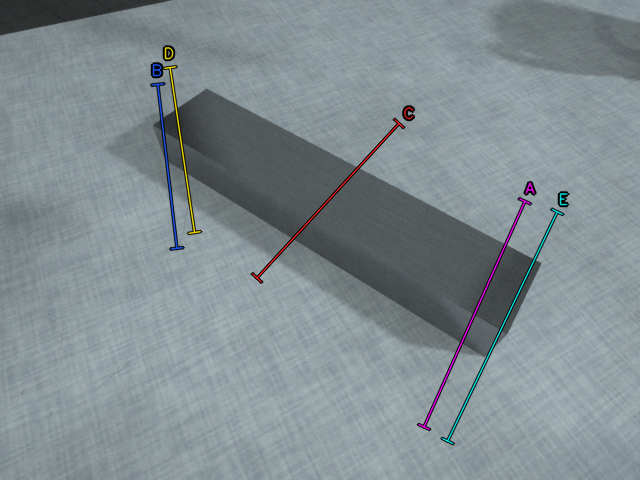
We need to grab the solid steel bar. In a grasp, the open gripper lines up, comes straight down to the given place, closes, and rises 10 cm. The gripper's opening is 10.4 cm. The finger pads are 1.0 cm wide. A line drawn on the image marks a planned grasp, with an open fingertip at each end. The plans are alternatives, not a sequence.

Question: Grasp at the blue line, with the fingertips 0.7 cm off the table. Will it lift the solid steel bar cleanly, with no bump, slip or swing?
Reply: No.

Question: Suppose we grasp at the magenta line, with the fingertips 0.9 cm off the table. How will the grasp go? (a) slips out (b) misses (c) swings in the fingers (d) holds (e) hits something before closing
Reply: c

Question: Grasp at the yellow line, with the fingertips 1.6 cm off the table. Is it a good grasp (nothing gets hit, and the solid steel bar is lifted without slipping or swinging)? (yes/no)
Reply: no

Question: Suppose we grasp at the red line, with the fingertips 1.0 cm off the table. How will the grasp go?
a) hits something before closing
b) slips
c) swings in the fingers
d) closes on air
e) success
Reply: e
